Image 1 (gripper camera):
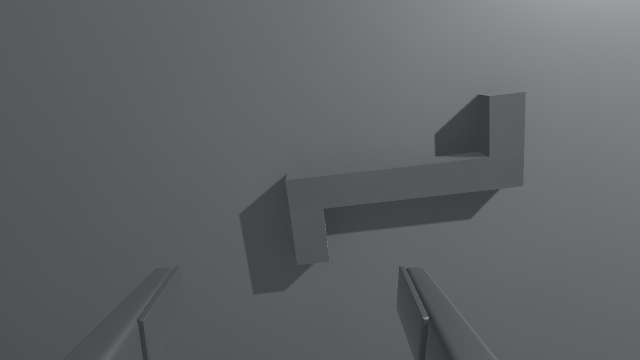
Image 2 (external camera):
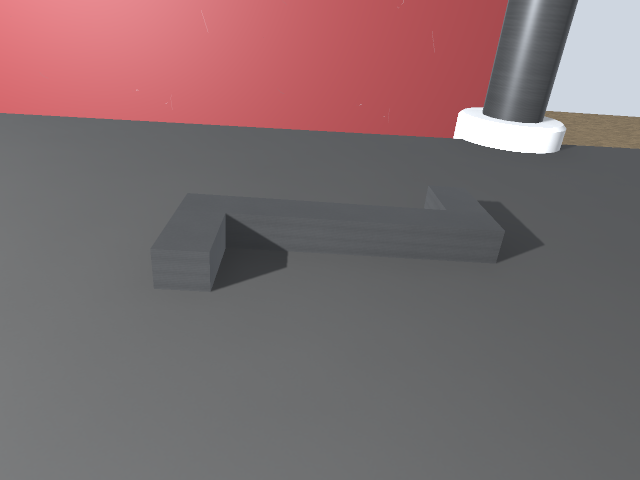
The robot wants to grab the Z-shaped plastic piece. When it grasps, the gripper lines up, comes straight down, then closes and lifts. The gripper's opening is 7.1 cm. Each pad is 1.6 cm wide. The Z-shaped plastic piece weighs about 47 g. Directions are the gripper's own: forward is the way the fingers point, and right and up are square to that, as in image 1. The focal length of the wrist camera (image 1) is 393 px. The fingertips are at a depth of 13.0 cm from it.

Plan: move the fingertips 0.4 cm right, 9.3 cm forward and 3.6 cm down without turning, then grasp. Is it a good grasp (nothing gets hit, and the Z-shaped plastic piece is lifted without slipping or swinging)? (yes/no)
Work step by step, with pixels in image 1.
Open fingertips: (246, 258) and (368, 258)
Their height above the table: 0.8 cm
Way in: clear.
The fingers overlap it by 0.7 cm from their tips.
Width at the pads: 1.8 cm
Once gripped, the pads press on it head-on.
Weight: about 47 g
Center of mass: (402, 179), 6.7 cm horizontally from the middle of where it's gripped
The pads can hold that.
Answer: yes

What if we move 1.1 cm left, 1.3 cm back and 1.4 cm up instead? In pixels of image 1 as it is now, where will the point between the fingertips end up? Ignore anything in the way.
(249, 269)

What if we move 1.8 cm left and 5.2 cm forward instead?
(258, 227)

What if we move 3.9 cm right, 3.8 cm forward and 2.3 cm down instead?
(383, 287)

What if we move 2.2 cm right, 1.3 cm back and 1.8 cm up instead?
(364, 255)

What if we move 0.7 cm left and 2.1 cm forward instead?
(275, 258)

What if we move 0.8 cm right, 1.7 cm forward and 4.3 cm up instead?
(315, 151)
